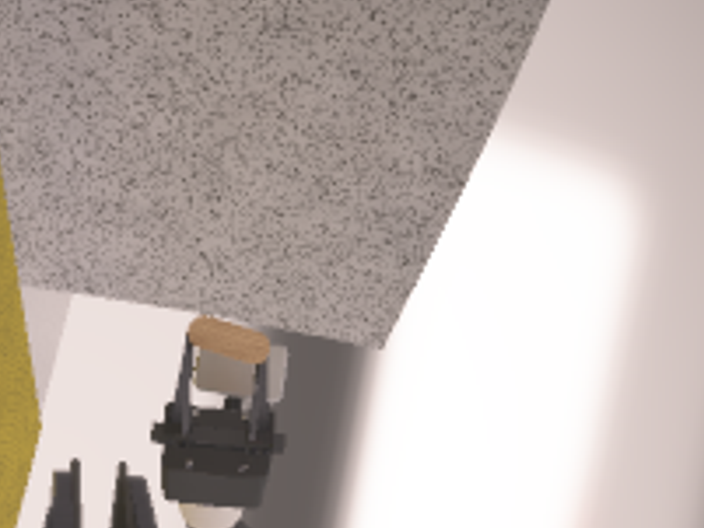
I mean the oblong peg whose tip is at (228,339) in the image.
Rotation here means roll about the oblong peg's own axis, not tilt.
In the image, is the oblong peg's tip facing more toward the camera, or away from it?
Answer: Toward
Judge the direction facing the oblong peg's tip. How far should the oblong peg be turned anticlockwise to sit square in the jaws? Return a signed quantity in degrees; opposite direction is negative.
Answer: +13
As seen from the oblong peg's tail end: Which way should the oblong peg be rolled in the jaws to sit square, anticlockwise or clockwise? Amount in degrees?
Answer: 13° clockwise
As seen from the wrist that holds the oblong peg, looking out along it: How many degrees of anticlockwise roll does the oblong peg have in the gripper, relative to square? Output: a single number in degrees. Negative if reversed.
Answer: +13
